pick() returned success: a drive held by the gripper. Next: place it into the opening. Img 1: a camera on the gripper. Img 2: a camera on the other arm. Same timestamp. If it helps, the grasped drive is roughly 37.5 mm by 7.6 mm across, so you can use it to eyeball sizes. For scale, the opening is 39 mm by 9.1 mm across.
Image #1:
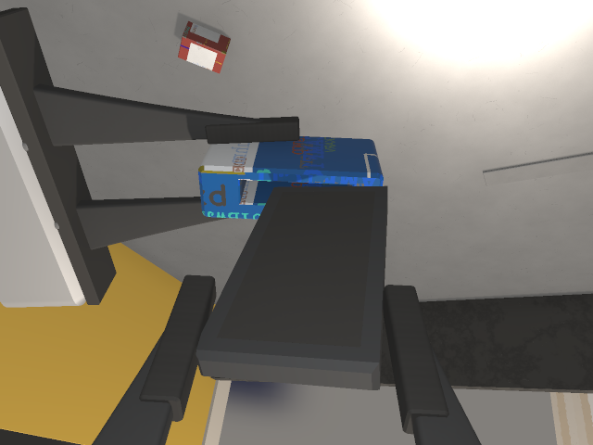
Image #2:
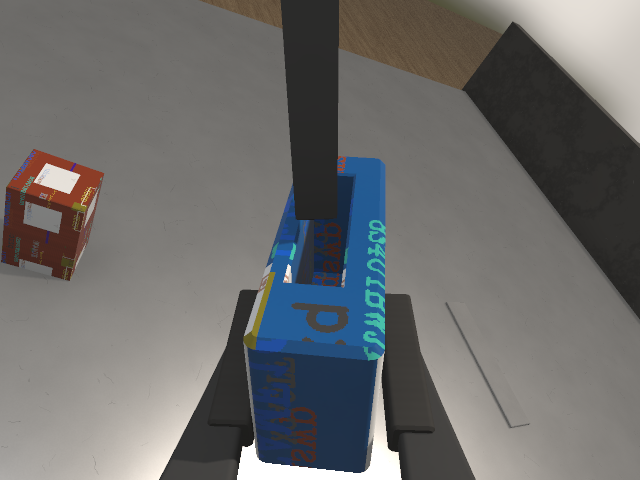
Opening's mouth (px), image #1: (295, 194)
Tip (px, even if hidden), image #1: (330, 194)
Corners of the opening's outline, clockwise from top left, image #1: (239, 180), (352, 185), (350, 208), (240, 203)
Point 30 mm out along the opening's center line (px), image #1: (291, 244)
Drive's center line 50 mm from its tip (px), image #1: (305, 291)
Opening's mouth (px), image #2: (325, 219)
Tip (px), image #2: (314, 165)
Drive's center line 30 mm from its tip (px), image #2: (309, 18)
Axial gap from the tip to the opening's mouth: 6 mm
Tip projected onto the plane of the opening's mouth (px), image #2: (314, 188)
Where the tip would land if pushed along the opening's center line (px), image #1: (330, 186)

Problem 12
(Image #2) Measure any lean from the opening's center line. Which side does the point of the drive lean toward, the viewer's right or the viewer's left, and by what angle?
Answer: The viewer's right, 2°

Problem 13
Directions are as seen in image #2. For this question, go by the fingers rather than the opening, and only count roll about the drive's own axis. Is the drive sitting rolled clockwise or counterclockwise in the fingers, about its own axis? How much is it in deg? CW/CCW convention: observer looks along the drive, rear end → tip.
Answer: Counterclockwise, 8°

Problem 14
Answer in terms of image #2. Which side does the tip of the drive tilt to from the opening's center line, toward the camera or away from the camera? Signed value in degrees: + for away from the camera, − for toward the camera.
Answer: +8

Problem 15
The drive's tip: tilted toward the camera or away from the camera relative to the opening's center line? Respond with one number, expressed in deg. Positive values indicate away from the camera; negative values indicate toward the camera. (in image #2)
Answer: +8

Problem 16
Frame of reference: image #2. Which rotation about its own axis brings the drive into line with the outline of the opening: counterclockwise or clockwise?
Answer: Clockwise

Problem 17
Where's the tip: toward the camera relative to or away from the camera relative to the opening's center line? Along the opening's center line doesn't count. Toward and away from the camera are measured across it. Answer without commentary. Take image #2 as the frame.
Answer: Away
